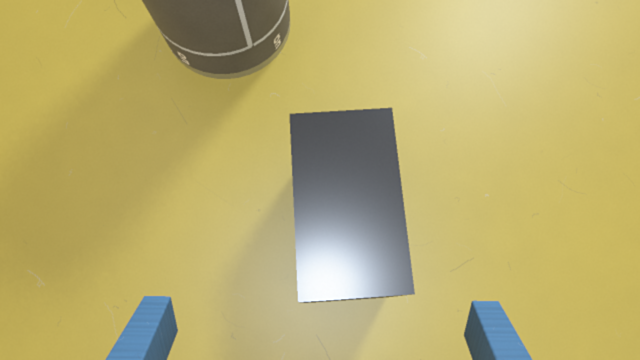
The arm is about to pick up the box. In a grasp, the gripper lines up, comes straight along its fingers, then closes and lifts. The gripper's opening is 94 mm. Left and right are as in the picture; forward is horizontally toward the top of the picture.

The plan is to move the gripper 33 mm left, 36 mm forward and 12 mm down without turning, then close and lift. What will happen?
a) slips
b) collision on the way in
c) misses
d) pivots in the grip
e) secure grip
b

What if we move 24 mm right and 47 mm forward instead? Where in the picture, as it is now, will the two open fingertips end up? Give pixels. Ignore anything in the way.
(254, 173) and (521, 177)

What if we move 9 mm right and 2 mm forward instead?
(203, 306) and (495, 311)

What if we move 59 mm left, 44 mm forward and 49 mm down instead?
(90, 212) and (294, 215)

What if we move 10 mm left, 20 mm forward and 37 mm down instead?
(184, 263) and (410, 266)

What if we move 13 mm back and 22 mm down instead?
(191, 352) and (450, 355)

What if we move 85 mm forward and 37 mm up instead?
(160, 14) and (481, 18)
